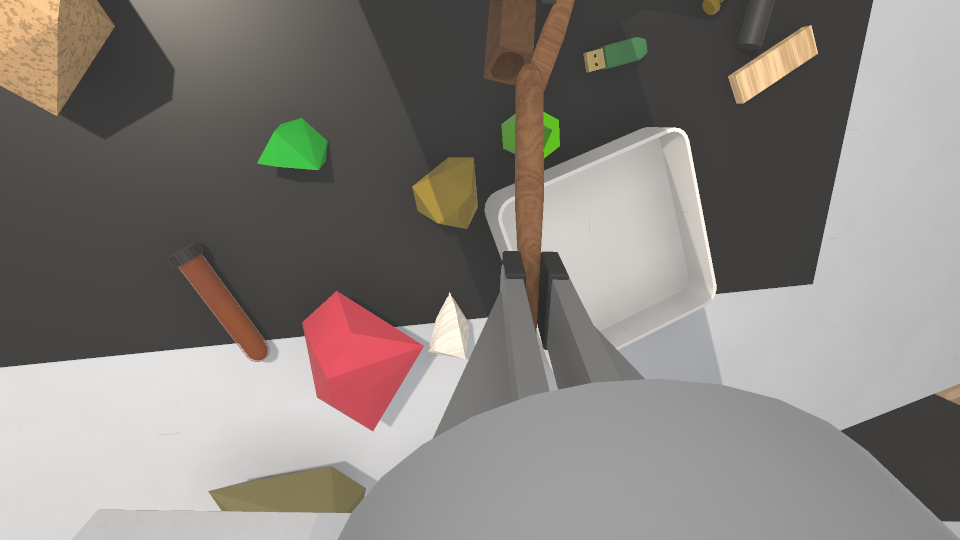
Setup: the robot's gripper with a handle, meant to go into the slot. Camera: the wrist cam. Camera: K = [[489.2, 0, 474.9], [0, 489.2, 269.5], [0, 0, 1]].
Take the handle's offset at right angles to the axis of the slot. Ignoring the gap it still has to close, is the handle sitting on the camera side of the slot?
Yes

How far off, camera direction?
6 mm too close to the camera.

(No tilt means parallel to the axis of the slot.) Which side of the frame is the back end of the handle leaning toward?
Right

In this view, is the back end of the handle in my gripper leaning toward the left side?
No

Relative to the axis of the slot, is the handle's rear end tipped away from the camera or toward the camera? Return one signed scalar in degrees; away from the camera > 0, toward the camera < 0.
5

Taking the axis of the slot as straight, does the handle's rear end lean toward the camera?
No

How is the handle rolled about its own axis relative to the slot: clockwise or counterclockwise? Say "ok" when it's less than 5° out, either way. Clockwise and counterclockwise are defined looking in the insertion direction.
Counterclockwise

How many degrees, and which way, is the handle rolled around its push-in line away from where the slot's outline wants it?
15° counterclockwise.

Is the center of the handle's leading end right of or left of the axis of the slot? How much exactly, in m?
0.008 m right
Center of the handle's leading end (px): (529, 71)
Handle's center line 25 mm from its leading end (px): (529, 141)
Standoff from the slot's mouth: 0.005 m
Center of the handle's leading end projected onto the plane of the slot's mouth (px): (529, 57)
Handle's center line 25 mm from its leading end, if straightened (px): (525, 138)
